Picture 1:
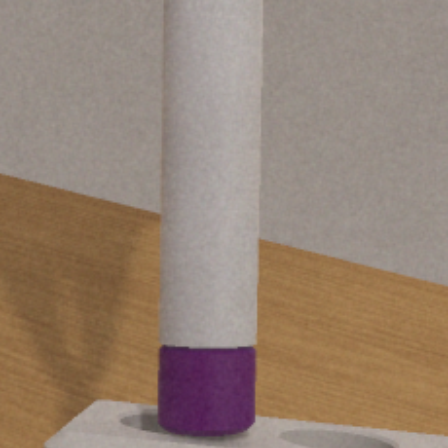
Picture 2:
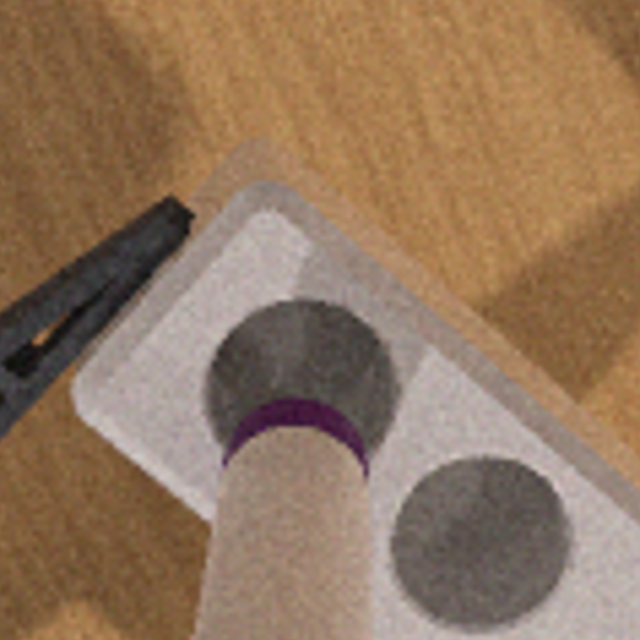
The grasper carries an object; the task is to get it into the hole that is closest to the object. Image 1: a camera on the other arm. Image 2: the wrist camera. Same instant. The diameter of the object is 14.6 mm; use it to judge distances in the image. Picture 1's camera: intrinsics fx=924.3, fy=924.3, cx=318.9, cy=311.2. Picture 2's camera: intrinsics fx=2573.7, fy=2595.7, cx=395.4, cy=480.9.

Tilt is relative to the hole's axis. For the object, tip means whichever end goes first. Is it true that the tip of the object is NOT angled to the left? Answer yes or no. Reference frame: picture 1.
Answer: yes
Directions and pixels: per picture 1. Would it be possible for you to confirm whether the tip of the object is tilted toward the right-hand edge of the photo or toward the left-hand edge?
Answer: It is tilted toward the right-hand edge.
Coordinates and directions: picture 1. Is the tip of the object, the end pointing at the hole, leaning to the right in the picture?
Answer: Yes
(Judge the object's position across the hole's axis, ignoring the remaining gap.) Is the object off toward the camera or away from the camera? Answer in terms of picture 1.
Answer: toward the camera
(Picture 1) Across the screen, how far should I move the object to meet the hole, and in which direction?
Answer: 4 mm to the left
